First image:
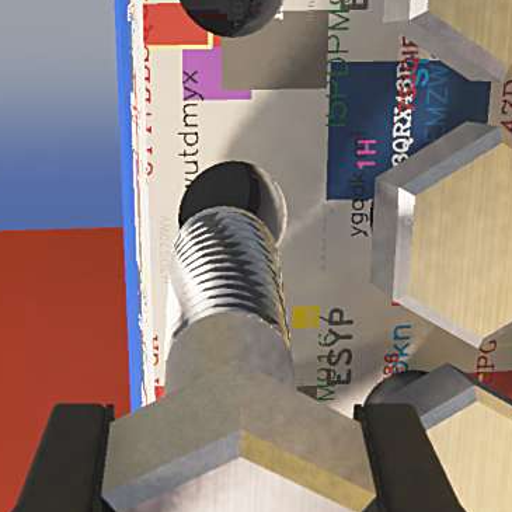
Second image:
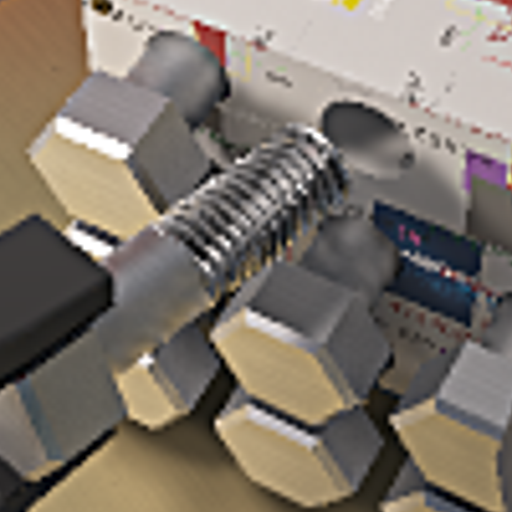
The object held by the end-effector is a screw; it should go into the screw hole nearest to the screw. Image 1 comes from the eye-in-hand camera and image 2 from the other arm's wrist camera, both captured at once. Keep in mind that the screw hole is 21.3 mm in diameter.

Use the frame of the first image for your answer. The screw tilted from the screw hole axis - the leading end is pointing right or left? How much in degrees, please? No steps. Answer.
right, 5.8°
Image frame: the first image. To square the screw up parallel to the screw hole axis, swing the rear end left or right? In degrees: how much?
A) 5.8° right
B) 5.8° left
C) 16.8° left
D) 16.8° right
A
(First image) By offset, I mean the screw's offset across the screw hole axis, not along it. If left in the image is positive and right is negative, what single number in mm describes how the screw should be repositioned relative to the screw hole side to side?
-3.4 mm
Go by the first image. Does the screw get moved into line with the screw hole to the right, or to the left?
right
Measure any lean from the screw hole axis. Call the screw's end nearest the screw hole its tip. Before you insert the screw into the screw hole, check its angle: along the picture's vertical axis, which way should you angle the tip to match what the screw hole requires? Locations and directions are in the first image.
Down
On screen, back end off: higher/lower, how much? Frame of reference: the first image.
Lower, 14.5°
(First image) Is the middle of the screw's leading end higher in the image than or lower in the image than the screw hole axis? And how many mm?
lower, 4.9 mm
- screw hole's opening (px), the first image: (232, 218)
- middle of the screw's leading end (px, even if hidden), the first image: (223, 255)
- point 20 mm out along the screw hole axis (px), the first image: (248, 234)
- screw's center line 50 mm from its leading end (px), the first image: (230, 401)
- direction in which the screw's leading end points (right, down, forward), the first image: [0.00, -0.61, 0.79]
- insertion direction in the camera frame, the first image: [-0.11, -0.39, 0.92]
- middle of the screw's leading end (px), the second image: (315, 163)
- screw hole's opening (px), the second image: (366, 139)
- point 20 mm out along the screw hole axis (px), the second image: (321, 206)
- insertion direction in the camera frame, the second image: [0.54, -0.66, 0.52]
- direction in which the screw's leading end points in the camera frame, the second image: [0.74, -0.48, 0.47]
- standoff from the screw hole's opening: 13.2 mm
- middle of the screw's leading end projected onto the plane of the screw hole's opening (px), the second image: (345, 120)
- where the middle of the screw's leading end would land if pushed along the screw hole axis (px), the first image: (215, 244)
